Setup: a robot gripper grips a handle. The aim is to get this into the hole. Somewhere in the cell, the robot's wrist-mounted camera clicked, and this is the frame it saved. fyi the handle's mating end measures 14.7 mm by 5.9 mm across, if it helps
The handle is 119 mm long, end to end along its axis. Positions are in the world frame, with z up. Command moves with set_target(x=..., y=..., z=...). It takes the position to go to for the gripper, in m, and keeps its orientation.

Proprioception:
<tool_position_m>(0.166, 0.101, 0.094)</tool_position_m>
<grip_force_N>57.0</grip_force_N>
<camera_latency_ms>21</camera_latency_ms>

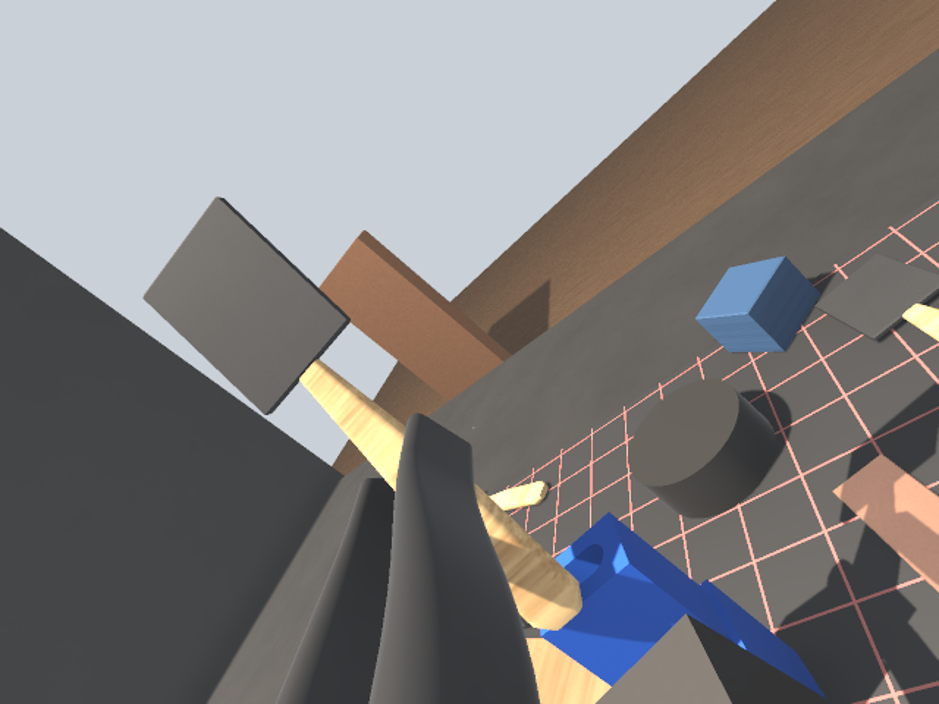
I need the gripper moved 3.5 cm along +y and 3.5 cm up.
set_target(x=0.166, y=0.136, z=0.129)

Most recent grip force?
57.0 N

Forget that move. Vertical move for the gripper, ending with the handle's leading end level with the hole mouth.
set_target(x=0.166, y=0.101, z=0.093)
